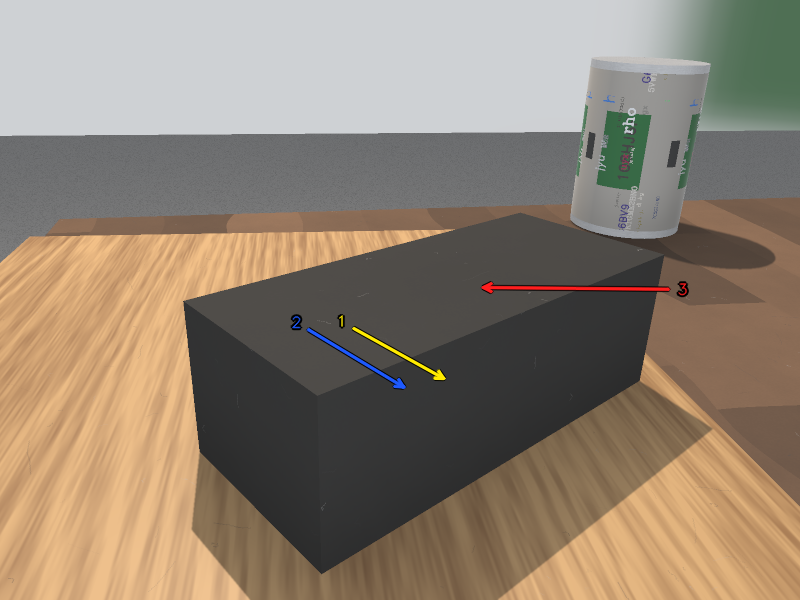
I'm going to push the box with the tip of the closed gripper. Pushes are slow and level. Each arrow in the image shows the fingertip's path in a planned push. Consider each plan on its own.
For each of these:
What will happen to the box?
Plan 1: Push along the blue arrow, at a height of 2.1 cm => It slides, and turns counterclockwise by about 25° (seen from above).
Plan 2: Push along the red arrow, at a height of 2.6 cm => It slides, and turns counterclockwise by about 30° (seen from above).
